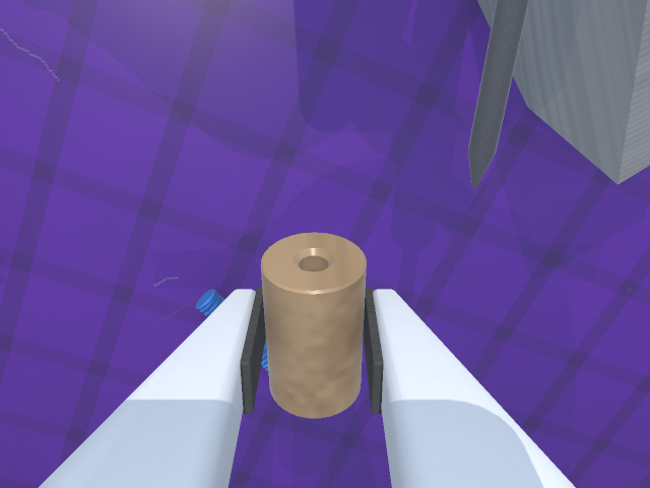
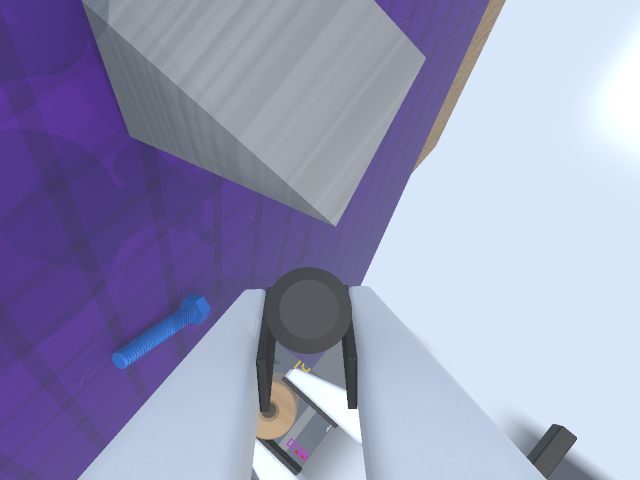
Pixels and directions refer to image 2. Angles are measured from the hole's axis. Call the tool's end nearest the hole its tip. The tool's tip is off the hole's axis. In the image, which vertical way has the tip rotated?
Down
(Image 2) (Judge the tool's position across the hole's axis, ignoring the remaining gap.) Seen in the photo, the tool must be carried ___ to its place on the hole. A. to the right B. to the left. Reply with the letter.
B
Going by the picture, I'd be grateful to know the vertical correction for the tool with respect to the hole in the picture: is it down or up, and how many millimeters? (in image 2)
Down, 25.9 mm
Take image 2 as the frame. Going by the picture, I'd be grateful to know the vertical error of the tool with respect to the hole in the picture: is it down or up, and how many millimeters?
Up, 25.9 mm
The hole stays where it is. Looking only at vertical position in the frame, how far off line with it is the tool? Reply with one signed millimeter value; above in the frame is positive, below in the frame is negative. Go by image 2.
+25.9 mm
